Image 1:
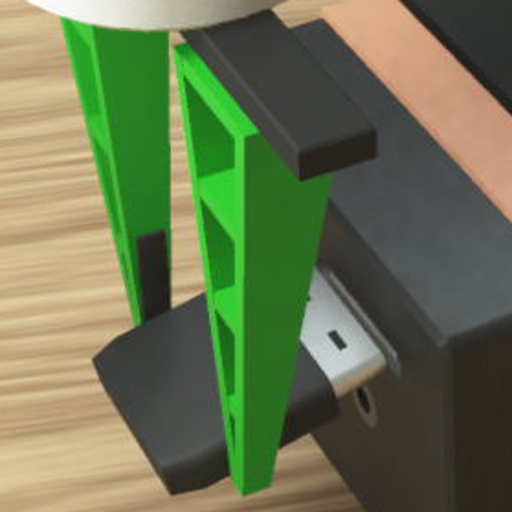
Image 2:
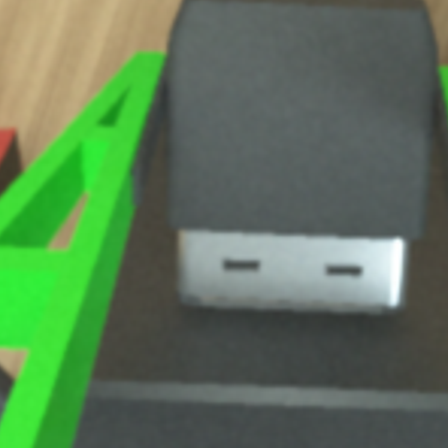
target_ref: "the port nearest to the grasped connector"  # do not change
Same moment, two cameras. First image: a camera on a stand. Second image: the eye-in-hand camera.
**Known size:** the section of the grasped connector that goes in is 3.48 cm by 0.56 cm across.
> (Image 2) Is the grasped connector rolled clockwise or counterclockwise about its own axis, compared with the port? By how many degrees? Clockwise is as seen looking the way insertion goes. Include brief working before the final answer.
Across its leading end, its midline runs from (178, 286) to (404, 296)
Matched to the port, that would run from (178, 286) to (403, 296)
So it's rolled about 1° clockwise
So: Clockwise, 1 degree

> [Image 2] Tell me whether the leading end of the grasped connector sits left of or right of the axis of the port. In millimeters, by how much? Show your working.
Leading end at (291, 291), port at (291, 294)
Gap along the axis ≈ 2.4 mm
Pushed straight in, it lands at (290, 304)
Its miss has a component of 0.6 px left
Scale that way ≈ 6.49 px/mm
Offset = 0.6 / 6.49 = 0.1 mm
So: Left, 0.1 mm

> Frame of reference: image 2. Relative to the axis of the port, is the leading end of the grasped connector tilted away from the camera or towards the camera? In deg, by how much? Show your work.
If it were straight, the grasped connector would be seen about 49° from end-on
It's seen about 59° from end-on
Its back end leans 59 - 49 = 10° away from the camera, so its leading end points towards the camera
So: Towards, 10 degrees

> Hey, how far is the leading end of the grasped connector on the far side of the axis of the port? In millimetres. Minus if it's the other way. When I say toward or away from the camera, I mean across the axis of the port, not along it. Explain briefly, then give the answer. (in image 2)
Image 2: leading end at (291, 291), port at (291, 294)
Image 1: leading end at (347, 313), port at (358, 316)
Let g be the gap along the axis, d the offset away from image 2's camera, and s the offset to the right in image 2
s ≈ -0.1 mm
In image 2 it looks 0.5 mm out along the axis: 0.75 g + 0.66 d = 0.5
In image 1 it looks -1.4 mm across the axis (down is positive): 0.71 d - 0.7 s = -1.4
Solving: g = 2.5 mm, d = -2.1 mm
So: -2.1

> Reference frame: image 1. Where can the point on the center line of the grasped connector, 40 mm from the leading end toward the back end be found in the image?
(161, 410)

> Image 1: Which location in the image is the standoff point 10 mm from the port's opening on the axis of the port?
(312, 333)

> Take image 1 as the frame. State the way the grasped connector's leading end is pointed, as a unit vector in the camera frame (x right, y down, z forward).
[0.86, -0.44, 0.28]

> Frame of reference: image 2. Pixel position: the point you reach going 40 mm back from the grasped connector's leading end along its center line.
(303, 39)

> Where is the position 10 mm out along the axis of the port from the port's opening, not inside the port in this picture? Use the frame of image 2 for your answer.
(294, 241)

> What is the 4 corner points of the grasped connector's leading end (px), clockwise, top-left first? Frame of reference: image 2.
(180, 276), (402, 286), (405, 307), (175, 296)

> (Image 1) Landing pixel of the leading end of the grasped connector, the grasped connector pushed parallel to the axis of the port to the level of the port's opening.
(358, 308)
